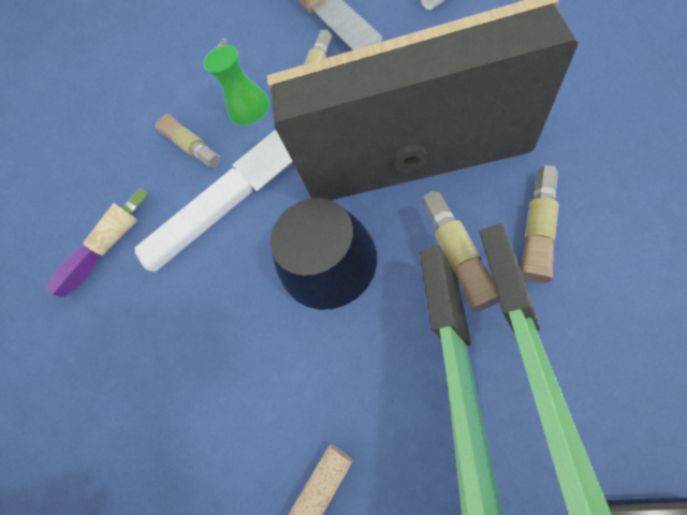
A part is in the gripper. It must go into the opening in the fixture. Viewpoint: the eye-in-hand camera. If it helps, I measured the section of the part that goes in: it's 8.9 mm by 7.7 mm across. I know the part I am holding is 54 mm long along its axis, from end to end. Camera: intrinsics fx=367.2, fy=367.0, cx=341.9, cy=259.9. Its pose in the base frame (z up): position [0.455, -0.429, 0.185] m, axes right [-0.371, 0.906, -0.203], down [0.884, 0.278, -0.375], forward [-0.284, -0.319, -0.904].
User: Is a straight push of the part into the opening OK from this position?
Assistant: Not yet. Tilt the part's rear end 10.2 deg left and 3.4 deg away from the camera, pivoting on its tip. Turn it 19.5 deg clockwise, as seen from its rear end. Shift the part 0.004 m left and 0.003 m toward the camera. Then slide it straight in.

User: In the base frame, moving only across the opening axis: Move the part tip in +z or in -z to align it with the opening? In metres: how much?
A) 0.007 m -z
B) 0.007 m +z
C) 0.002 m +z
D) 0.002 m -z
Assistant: C

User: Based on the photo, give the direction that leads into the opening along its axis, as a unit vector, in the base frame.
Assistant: [-0.86, -0.51, 0.00]

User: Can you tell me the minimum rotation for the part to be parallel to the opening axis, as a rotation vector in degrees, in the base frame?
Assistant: [-2, 4, -10]

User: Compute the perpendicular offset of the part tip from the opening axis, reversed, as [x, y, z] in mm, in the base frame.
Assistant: [2.2, -3.8, 2.4]

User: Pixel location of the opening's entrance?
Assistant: (411, 161)

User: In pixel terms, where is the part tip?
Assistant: (430, 197)

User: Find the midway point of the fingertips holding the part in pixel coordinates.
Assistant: (466, 251)

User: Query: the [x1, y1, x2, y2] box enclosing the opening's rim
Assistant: [401, 155, 420, 167]

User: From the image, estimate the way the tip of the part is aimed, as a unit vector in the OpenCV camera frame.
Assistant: [-0.28, -0.82, 0.50]

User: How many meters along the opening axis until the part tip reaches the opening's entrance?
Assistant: 0.019 m

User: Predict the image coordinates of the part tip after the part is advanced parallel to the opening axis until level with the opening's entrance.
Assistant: (420, 162)

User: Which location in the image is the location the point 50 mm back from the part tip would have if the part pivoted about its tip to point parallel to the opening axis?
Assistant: (461, 303)
